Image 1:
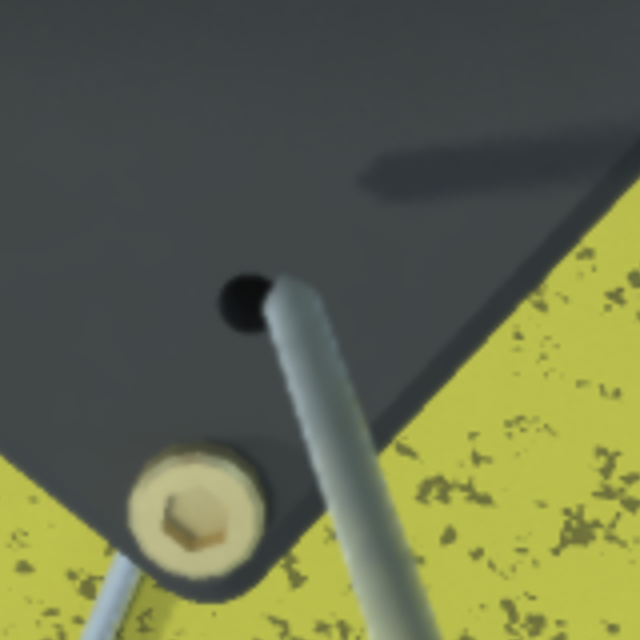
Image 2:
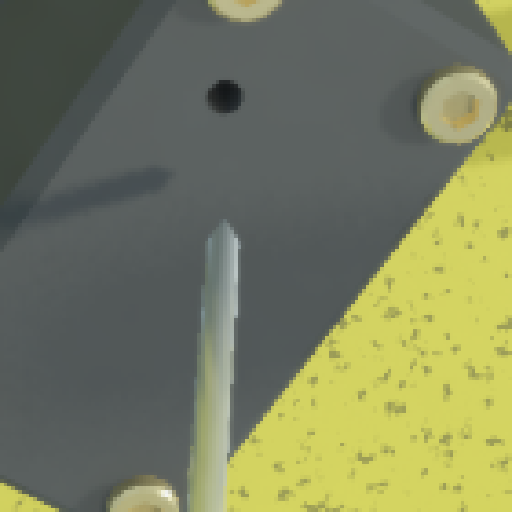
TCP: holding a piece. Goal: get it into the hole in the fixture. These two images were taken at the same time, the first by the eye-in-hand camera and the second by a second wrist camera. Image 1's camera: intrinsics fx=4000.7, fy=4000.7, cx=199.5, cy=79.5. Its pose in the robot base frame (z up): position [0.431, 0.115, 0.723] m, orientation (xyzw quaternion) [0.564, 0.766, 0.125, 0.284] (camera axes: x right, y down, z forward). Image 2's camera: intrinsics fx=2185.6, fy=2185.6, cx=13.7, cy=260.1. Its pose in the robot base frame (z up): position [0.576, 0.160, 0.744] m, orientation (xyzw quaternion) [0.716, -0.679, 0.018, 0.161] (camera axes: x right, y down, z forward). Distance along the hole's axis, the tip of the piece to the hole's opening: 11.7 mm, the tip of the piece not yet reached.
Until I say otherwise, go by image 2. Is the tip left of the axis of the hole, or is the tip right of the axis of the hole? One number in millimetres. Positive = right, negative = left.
-3.4

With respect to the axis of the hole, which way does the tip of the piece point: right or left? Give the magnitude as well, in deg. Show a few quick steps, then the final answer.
Tip at (224, 222)
30 mm back along its center line: (211, 424)
If it were straight, that would be at (289, 423)
The difference has a component of 74.2 px left
At about 14.18 px/mm, that's 74.2 / 14.18 = 5.2 mm
Its tail end leans asin(5.2 / 30) = 10° that way, so its tip points right
Final answer: 10 degrees right

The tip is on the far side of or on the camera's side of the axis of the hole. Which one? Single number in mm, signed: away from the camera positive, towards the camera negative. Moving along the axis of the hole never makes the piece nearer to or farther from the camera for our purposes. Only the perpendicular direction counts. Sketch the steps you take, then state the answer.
Image 2: tip at (224, 222), hole at (224, 97)
Image 1: tip at (283, 278), hole at (250, 303)
Let g be the gap along the axis, d the offset away from image 2's camera, and s the offset to the right in image 2
s ≈ -3.4 mm
In image 2 it looks 9.7 mm out along the axis: 0.45 g + 0.89 d + 0.02 s = 9.7
In image 1 it looks -1.5 mm out along the axis: 0.35 g - 0.87 d + 0.35 s = -1.5
Solving: g = 11.7 mm, d = 5.1 mm
Final answer: 5.1
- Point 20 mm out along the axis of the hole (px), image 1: (219, 454)
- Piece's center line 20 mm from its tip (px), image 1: (341, 447)
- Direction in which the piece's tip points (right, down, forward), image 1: [-0.10, -0.31, 0.95]
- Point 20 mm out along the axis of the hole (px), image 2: (264, 206)
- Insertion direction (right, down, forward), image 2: [-0.07, -0.49, 0.87]
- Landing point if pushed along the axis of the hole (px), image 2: (204, 158)
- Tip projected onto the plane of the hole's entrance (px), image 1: (298, 199)
